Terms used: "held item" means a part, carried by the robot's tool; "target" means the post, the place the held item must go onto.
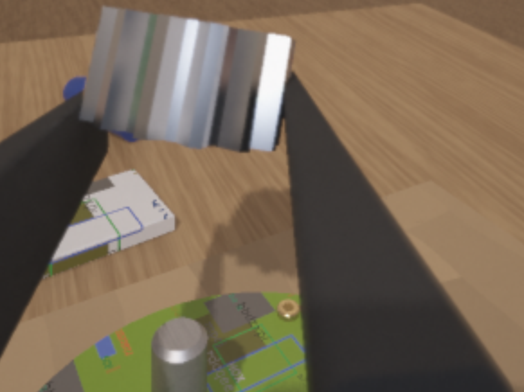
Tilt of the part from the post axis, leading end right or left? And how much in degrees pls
left, 11°
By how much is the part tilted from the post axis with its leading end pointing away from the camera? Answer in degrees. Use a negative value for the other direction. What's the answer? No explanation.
-19
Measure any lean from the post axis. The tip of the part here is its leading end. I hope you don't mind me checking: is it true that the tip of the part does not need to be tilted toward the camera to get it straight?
Yes
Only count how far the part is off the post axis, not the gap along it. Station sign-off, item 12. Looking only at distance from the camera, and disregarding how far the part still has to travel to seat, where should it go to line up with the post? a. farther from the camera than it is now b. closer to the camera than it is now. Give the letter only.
a
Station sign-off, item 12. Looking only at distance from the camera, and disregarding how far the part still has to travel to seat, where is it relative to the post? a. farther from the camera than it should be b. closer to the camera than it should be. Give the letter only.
b
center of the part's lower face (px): x=180, y=129
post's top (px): x=179, y=333
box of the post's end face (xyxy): [158, 317, 201, 351]
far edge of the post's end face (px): x=179, y=317
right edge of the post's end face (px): x=201, y=331
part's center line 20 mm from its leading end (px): x=200, y=24
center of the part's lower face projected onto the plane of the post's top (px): x=179, y=340
